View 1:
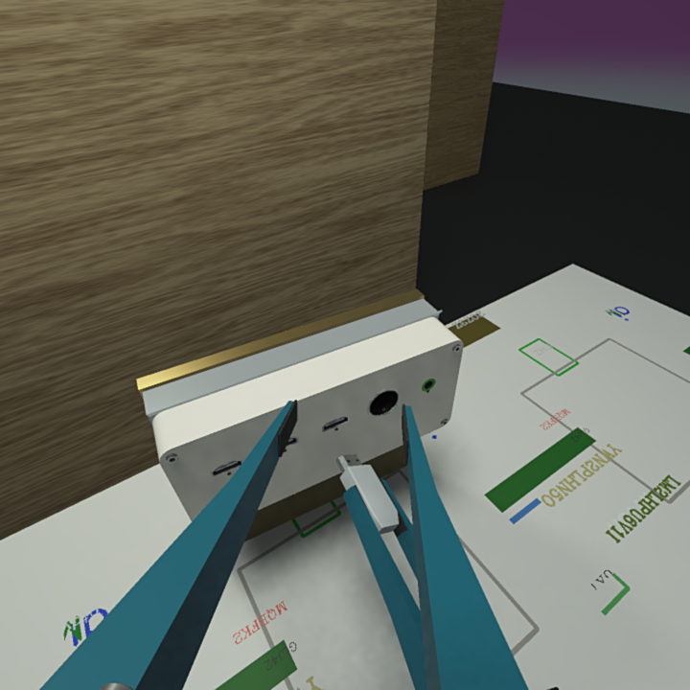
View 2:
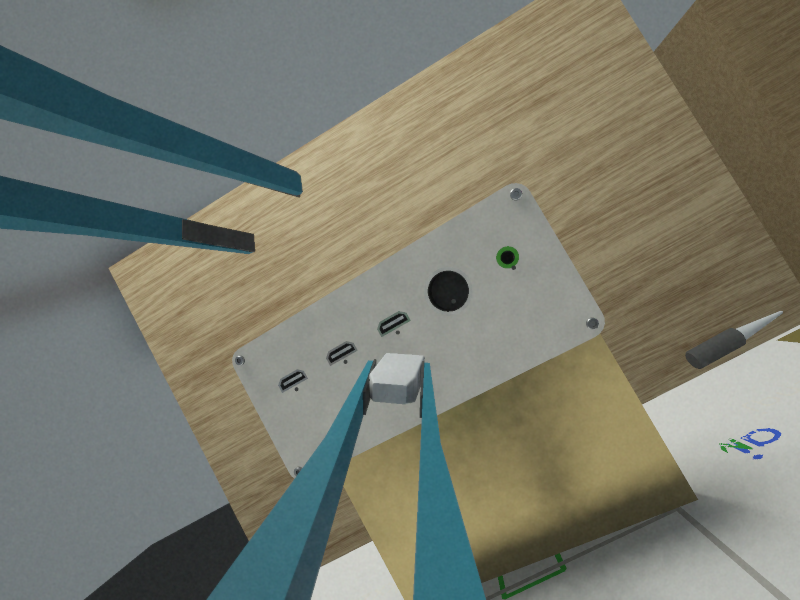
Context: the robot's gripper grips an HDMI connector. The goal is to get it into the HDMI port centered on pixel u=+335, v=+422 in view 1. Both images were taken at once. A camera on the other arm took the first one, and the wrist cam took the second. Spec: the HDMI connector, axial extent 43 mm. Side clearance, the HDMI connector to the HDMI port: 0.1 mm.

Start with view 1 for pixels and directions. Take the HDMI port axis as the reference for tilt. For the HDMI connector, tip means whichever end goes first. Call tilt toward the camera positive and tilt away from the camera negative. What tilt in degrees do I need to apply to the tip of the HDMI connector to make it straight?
-5°

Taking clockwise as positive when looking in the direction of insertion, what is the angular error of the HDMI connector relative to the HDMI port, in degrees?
32°

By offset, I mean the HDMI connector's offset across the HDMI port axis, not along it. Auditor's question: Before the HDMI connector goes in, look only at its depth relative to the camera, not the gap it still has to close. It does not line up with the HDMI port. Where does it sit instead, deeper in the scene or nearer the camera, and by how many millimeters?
Deeper in the scene, 17.0 mm
